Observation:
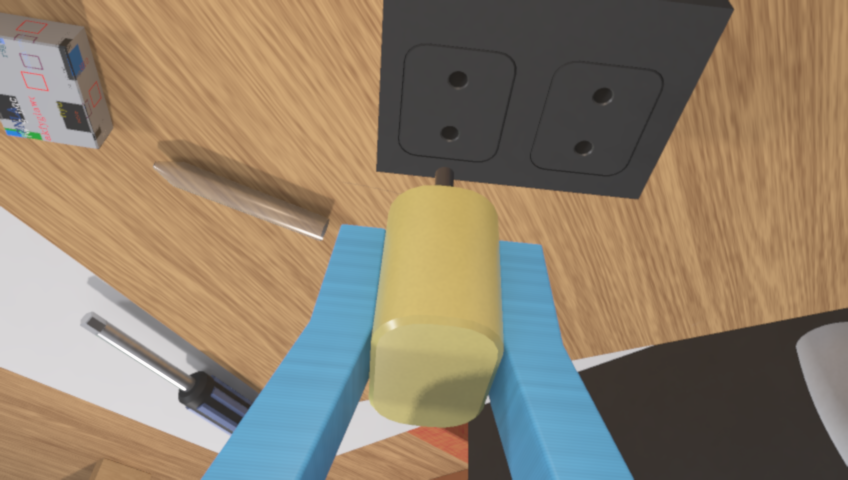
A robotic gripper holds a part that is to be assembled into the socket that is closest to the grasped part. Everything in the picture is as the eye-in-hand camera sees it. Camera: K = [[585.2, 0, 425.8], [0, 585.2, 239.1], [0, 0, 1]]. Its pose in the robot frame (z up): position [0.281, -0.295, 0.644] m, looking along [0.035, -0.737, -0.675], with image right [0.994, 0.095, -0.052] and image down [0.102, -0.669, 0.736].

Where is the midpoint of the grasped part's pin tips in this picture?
x=440, y=201
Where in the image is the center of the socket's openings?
x=454, y=108
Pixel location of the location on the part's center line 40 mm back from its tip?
x=433, y=340
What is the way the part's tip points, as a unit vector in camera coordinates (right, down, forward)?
[0.05, -0.74, 0.67]
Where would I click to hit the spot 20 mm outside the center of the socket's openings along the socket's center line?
x=452, y=150
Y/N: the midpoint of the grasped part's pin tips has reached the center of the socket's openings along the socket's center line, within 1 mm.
No
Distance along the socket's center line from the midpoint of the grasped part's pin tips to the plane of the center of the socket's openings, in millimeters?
42.6 mm
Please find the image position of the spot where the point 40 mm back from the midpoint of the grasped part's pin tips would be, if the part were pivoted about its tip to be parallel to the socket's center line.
x=433, y=340
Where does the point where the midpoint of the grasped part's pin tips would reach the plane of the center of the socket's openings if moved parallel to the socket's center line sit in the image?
x=445, y=101
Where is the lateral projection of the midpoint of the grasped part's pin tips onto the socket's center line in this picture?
x=450, y=208
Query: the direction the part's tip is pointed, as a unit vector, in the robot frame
[0.00, 0.00, -1.00]
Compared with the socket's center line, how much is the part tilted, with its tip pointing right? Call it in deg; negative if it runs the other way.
0
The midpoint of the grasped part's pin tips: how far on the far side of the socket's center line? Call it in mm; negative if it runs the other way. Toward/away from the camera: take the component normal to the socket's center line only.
-2.1
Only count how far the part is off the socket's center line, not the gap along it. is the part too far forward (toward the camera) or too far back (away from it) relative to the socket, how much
too far forward, 2.1 mm
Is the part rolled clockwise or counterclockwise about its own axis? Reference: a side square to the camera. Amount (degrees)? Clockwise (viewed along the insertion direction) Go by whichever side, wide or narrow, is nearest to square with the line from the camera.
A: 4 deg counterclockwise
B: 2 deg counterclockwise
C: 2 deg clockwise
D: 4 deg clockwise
D
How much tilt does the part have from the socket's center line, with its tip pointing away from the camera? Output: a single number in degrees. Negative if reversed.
0
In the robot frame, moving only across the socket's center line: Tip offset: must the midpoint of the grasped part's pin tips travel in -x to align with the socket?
No
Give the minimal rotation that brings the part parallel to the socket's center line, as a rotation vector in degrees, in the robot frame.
[0, 0, 0]
